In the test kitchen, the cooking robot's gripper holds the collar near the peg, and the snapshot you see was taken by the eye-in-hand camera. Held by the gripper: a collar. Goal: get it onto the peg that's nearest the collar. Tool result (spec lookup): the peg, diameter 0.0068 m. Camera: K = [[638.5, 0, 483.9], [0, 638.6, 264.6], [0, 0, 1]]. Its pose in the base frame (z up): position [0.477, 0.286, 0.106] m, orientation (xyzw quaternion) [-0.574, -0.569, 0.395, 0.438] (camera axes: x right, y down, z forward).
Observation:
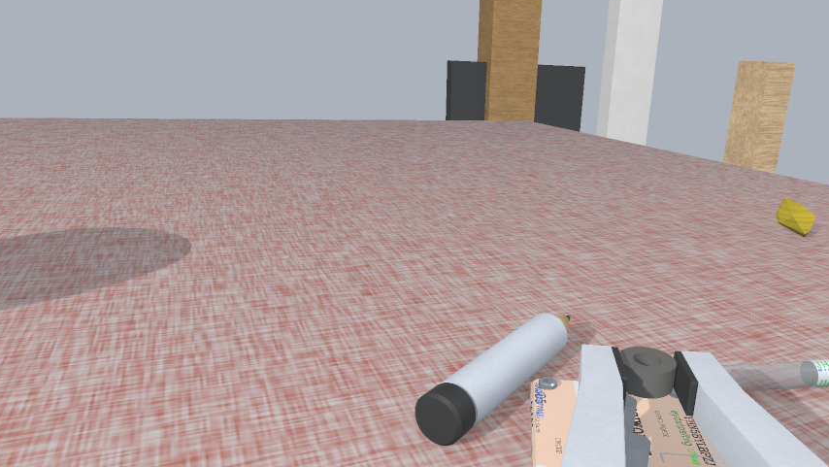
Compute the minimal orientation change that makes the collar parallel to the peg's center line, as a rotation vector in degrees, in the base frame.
[0, -2, 0]
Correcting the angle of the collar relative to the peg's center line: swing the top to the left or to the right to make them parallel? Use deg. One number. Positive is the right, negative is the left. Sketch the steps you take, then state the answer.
Leading end at [643, 384]
10 mm back along its center line: [648, 349]
If it were straight, that would be at [648, 349]
The difference has a component of 0.3 px to the right
At about 4.05 px/mm, that's 0.3 / 4.05 = 0.1 mm
Its top leans asin(0.1 / 10) = 1° that way, so its leading end points to the left
So: -1
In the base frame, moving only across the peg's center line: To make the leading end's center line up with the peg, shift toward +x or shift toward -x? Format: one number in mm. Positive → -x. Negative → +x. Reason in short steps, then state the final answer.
Move to the right ≈ -4.5 mm, along [0.32, 0.95, 0.00]
Move away from the viewer ≈ 1.2 mm, along [-0.95, 0.32, 0.00]
x: -4.5 × 0.32 + 1.2 × -0.95 = -2.6 mm
So: 2.6
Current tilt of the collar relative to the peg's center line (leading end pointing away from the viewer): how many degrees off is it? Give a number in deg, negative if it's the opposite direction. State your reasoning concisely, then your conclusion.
If it were straight, the collar would be seen about 63° from end-on
It's seen about 62° from end-on
Its top leans 63 - 62 = 1° toward the viewer, so its leading end points away from the viewer
So: 1
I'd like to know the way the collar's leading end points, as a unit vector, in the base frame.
[-0.03, 0.00, -1.00]
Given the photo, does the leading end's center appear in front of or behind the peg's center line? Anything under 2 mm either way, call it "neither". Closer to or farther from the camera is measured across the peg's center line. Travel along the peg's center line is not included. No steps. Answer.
neither
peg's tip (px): [623, 400]
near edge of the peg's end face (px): [623, 406]
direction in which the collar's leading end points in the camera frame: [-0.04, 0.94, 0.33]
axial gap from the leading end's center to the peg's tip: 6.2 mm
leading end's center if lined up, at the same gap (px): [626, 379]
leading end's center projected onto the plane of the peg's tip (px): [640, 405]
